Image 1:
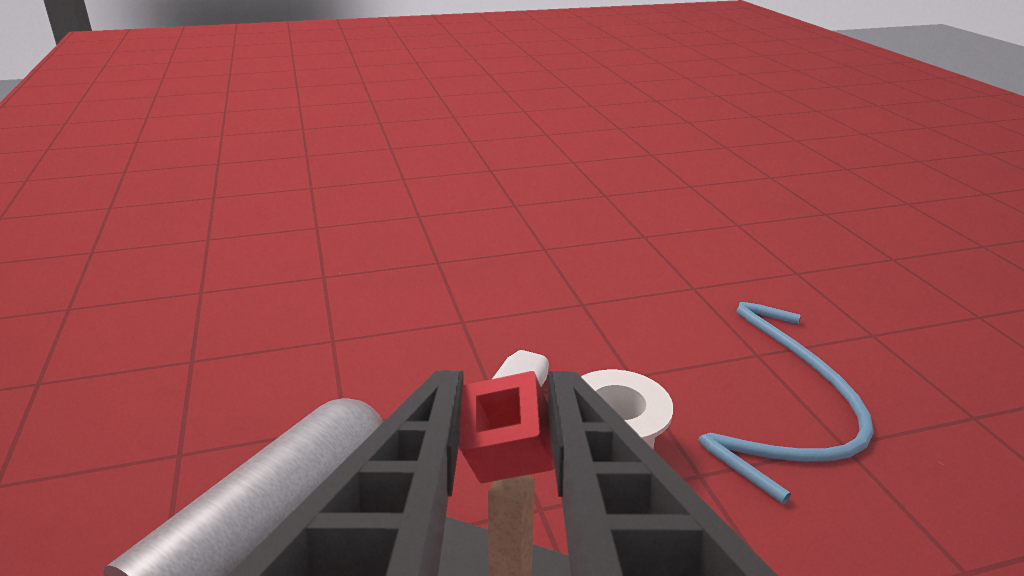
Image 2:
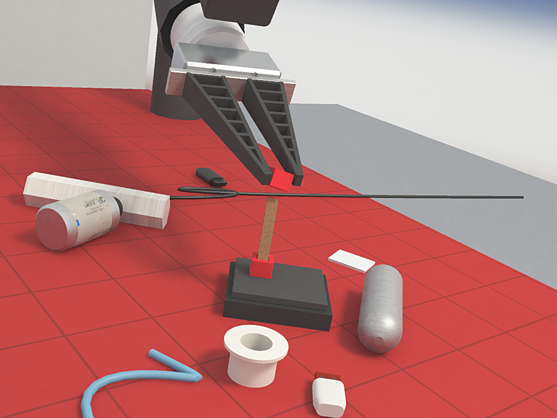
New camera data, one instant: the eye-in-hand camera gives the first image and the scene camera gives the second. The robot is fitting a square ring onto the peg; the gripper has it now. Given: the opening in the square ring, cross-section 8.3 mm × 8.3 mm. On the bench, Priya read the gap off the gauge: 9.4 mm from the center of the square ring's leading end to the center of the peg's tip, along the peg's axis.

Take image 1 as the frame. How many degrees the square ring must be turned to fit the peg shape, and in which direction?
22° clockwise
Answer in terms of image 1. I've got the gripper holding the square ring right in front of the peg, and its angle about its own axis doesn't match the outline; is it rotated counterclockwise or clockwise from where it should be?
It's rotated 22° counterclockwise from where it should be.
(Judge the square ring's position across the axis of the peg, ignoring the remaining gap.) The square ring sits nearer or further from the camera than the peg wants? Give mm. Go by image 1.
Further, 1 mm.
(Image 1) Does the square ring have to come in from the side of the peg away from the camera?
Yes
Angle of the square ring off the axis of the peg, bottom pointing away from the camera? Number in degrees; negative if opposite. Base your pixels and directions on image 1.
14
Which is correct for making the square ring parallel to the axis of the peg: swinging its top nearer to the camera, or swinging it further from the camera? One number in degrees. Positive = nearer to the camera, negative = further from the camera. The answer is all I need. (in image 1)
-14
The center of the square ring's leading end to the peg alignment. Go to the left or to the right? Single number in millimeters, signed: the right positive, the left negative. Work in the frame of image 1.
-1
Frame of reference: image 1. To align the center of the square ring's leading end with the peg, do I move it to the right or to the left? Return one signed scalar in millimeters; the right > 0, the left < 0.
-1
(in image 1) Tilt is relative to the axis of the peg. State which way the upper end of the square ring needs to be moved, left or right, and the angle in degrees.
Right, 16 degrees
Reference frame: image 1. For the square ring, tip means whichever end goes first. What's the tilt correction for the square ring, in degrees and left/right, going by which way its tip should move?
16° left
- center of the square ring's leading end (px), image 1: x=515, y=444
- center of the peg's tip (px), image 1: x=511, y=484
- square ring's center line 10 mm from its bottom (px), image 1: x=500, y=414
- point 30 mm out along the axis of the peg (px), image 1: x=513, y=360
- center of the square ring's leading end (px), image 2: x=274, y=187
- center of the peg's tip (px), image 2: x=272, y=200
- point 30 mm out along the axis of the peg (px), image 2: x=279, y=156
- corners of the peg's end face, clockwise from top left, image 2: x=267, y=197, x=277, y=199, x=277, y=203, x=267, y=201
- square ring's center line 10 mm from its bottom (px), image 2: x=279, y=172
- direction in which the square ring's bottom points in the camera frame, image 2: [-0.32, 0.95, 0.00]
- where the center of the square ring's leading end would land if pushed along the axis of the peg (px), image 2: x=272, y=201
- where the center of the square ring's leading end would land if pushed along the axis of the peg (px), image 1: x=514, y=480
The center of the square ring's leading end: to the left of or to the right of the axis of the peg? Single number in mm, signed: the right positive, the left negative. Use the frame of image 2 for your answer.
0
